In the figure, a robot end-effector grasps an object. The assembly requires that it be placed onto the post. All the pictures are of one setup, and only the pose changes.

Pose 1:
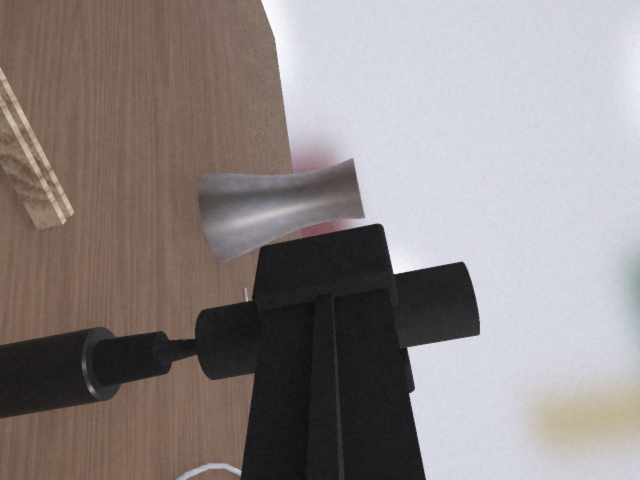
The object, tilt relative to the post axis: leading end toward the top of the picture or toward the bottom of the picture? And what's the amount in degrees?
0 degrees
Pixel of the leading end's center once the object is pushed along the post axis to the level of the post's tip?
[201, 345]
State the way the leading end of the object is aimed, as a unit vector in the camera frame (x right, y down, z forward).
[-0.97, 0.19, 0.11]

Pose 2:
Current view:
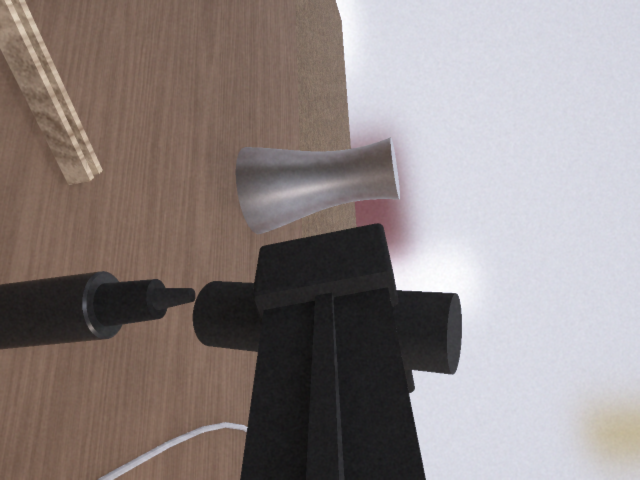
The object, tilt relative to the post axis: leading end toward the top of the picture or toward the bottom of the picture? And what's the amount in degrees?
up, 8 degrees
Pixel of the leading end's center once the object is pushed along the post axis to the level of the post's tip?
[202, 314]
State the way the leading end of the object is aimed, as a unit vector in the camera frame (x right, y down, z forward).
[-0.90, -0.01, 0.43]

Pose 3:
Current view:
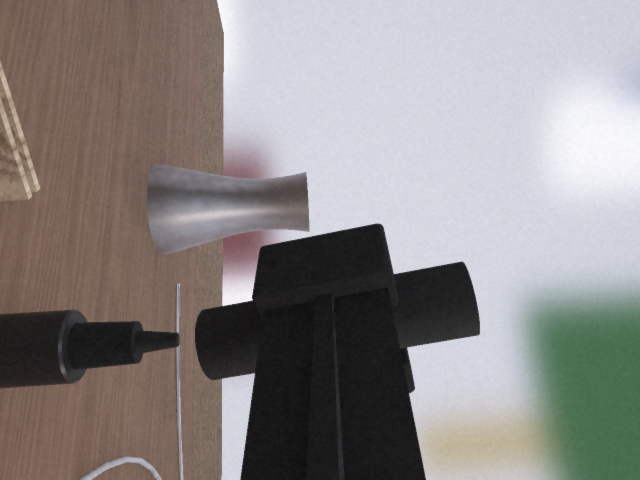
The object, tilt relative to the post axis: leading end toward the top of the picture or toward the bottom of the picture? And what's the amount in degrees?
down, 6 degrees
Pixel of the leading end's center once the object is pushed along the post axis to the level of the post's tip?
[172, 346]
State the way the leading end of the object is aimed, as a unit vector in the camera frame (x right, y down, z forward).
[-0.97, 0.19, 0.11]

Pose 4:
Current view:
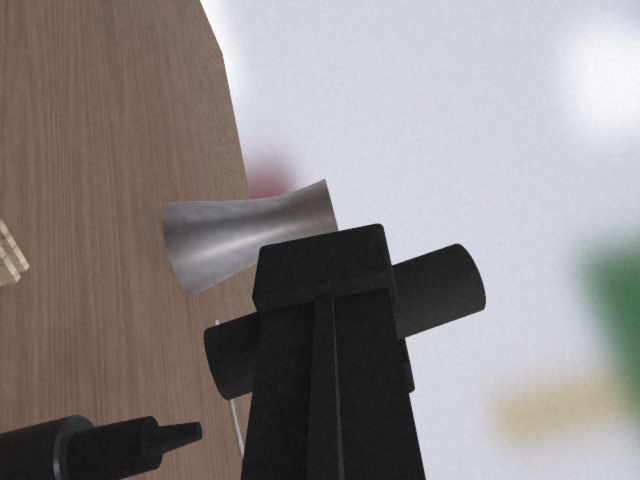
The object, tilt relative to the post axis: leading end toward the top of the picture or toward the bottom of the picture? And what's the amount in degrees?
down, 5 degrees
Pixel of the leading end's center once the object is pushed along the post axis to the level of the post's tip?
[204, 367]
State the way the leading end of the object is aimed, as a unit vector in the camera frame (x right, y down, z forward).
[-0.95, 0.32, -0.08]

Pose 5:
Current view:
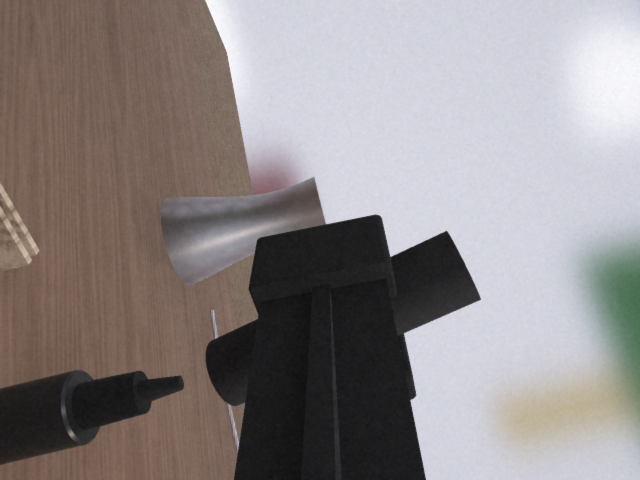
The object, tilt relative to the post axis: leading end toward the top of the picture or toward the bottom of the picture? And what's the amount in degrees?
down, 10 degrees
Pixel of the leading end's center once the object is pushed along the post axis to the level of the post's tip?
[181, 383]
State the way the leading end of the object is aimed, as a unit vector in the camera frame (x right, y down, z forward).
[-0.88, 0.43, 0.18]

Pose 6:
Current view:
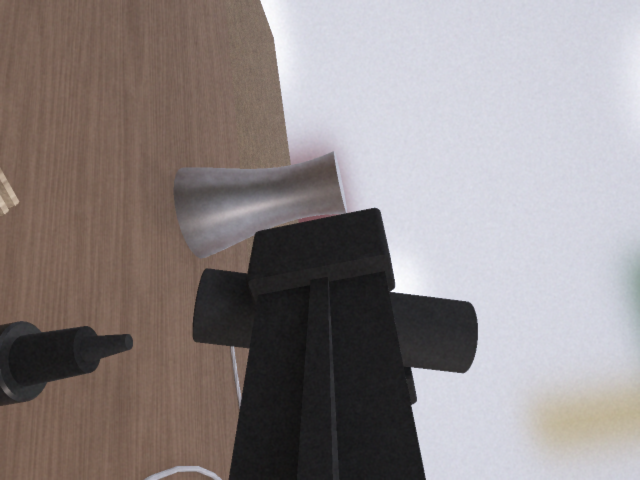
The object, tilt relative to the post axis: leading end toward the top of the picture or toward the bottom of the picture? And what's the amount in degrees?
up, 17 degrees
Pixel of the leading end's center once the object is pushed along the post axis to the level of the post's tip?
[136, 316]
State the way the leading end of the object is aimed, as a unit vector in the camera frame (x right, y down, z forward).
[-0.99, -0.13, -0.07]

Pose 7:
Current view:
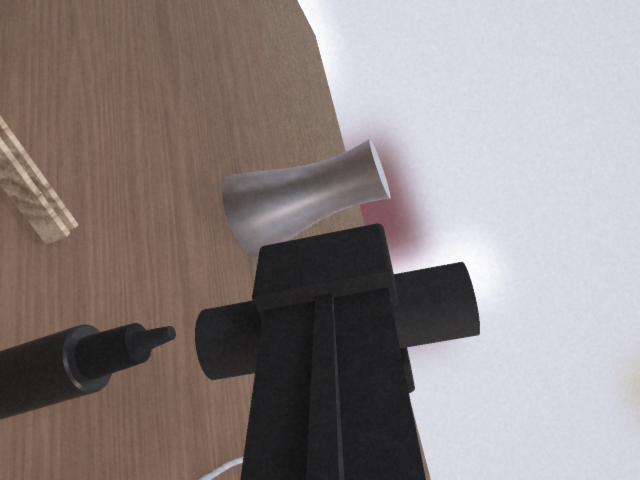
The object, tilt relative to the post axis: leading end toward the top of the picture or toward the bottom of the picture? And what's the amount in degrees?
up, 6 degrees
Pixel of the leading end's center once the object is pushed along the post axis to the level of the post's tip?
[172, 355]
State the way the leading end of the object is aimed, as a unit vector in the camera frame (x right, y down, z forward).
[-0.97, 0.19, 0.11]
